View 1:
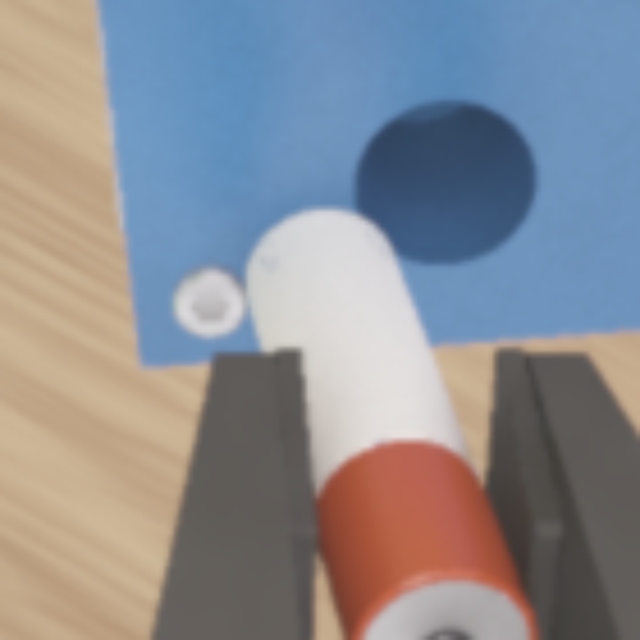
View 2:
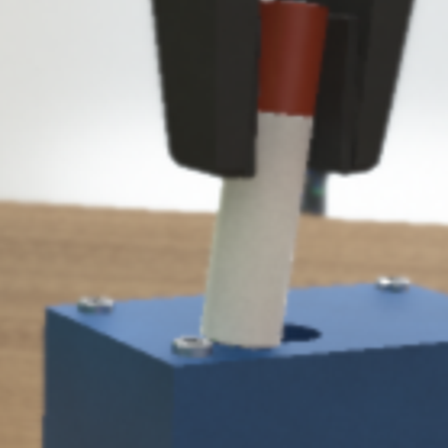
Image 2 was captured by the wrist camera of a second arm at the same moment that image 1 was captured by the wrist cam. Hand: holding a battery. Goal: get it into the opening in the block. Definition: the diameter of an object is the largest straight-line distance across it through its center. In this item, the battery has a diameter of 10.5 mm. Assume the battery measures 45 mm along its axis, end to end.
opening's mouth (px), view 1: (445, 184)
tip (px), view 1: (319, 274)
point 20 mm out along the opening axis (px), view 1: (474, 328)
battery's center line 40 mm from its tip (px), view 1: (430, 609)
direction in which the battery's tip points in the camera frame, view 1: [-0.11, -0.53, 0.84]
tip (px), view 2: (239, 341)
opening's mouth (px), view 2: (274, 332)
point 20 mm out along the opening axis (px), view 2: (281, 185)
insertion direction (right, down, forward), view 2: [-0.01, 0.98, 0.18]
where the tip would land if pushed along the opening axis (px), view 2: (239, 346)
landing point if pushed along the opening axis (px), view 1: (319, 270)
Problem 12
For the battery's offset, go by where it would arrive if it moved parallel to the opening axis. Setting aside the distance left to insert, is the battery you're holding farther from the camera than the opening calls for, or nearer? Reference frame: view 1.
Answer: Farther
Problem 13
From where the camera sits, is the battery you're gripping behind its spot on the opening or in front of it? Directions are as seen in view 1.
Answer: Behind
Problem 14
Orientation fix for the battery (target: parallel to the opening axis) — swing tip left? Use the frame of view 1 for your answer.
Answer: no
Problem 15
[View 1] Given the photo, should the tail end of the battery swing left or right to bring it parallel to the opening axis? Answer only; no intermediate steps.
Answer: left
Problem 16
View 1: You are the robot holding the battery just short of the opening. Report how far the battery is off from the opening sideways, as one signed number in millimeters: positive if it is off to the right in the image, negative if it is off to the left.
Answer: -9.5 mm
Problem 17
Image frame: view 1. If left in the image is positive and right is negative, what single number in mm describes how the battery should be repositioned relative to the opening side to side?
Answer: -9.5 mm
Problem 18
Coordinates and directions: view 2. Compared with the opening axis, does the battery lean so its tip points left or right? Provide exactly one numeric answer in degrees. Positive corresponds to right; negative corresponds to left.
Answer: -6
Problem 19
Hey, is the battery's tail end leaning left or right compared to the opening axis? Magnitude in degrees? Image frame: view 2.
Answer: right, 6 deg
